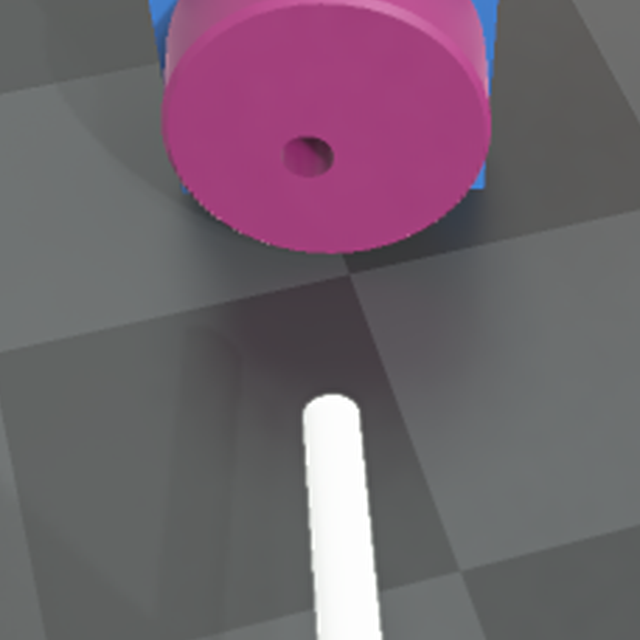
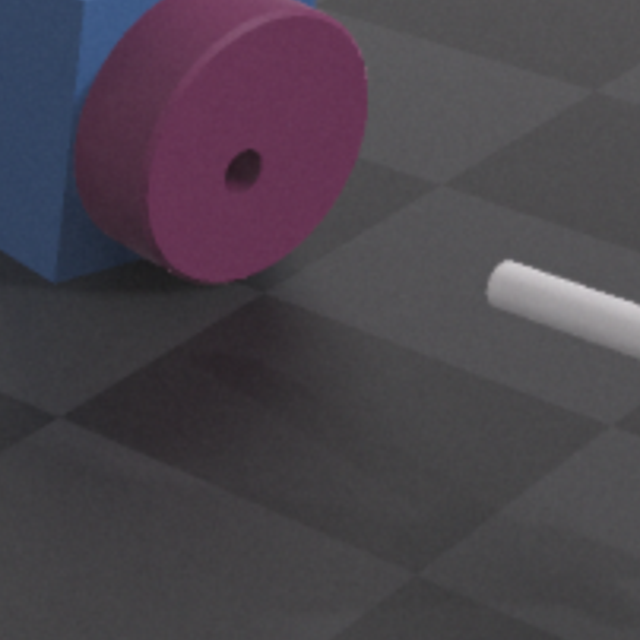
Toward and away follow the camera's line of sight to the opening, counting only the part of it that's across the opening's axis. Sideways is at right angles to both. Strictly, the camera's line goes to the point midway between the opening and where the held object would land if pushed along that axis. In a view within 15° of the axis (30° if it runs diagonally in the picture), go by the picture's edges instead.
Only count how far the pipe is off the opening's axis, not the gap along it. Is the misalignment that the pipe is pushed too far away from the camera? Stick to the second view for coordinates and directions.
Yes
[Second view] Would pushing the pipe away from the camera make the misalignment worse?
Yes
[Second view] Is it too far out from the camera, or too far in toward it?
Too far out from the camera, 2 mm.
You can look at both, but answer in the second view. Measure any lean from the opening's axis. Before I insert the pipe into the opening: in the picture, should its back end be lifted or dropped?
Dropped
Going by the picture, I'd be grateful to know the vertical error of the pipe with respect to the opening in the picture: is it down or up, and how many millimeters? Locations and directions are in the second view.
Up, 3 mm
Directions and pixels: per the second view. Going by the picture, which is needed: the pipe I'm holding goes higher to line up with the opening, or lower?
lower
